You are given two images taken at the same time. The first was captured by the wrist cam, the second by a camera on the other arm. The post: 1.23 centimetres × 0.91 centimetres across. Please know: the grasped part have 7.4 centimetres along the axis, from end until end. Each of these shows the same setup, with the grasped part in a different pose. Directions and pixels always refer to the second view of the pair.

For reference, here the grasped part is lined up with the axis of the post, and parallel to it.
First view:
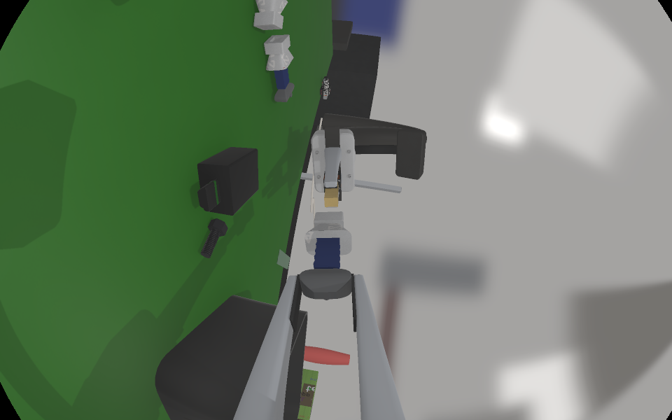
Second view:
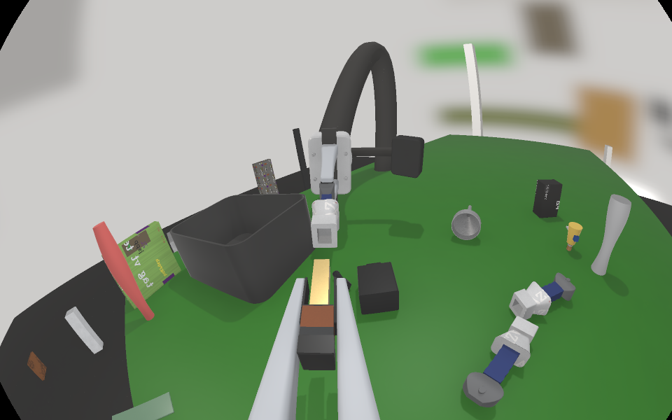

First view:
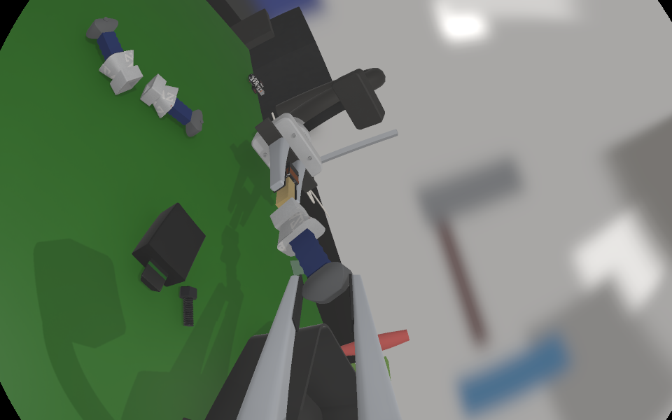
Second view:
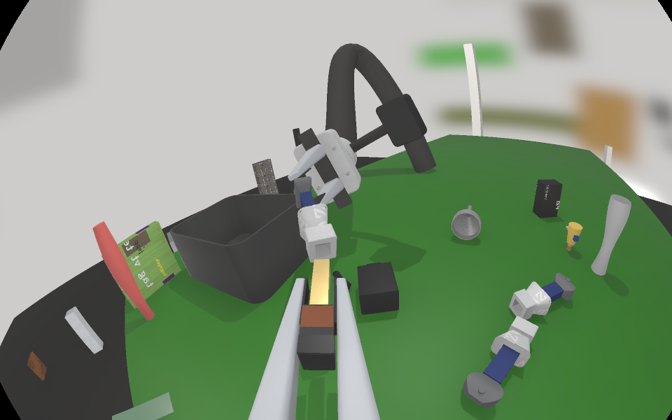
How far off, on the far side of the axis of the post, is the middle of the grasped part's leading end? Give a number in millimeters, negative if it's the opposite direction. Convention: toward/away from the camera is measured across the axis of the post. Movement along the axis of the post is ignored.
-2.6
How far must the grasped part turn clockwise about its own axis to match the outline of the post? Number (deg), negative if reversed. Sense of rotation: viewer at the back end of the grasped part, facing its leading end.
1
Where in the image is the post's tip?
(322, 266)
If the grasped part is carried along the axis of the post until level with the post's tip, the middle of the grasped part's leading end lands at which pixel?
(322, 263)
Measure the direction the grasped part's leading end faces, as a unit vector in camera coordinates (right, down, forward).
[0.32, 0.64, -0.70]
